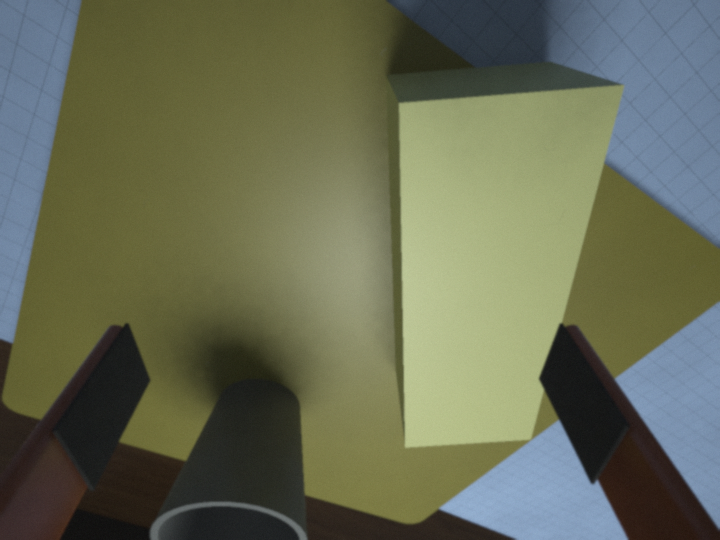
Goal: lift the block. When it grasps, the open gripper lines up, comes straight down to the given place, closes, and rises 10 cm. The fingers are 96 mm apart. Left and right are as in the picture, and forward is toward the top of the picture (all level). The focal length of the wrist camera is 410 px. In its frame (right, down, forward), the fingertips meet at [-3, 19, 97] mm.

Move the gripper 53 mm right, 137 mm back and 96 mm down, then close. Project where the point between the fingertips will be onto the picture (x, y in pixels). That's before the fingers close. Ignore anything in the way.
[436, 398]

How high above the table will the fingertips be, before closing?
12 mm

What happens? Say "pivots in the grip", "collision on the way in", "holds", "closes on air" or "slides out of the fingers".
closes on air

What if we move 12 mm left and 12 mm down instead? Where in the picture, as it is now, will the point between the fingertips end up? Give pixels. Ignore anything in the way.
[300, 318]

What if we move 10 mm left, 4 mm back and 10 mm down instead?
[310, 336]
